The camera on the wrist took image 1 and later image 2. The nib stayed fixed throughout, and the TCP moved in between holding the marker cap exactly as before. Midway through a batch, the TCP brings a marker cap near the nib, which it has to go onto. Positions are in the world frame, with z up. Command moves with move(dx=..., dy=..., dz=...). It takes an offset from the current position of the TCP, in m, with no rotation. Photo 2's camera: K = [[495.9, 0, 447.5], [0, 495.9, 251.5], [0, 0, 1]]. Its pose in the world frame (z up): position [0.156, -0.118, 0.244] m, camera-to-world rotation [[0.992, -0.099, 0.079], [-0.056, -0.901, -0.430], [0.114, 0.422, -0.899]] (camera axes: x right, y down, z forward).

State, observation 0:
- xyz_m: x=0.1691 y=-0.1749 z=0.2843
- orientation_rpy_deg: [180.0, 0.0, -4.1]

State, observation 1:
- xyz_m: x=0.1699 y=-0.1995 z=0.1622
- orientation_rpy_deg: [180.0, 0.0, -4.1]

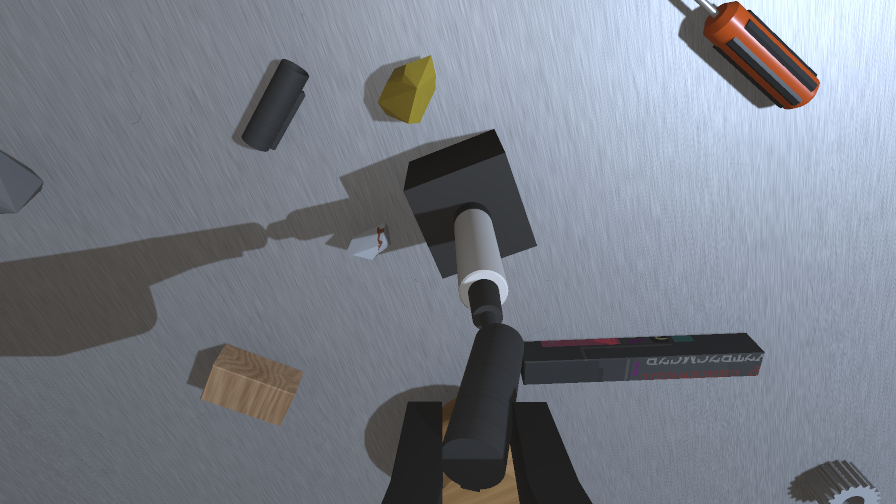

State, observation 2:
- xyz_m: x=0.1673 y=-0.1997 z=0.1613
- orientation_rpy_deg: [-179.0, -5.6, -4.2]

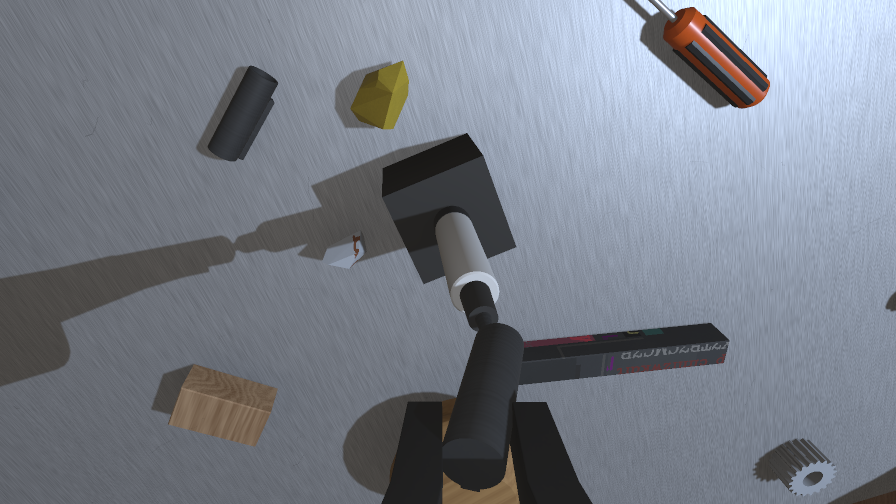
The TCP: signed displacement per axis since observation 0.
x=-0.0018 y=-0.0248 z=-0.1230

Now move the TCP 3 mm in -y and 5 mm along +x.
move(dx=0.0050, dy=-0.0030, dz=0.0000)
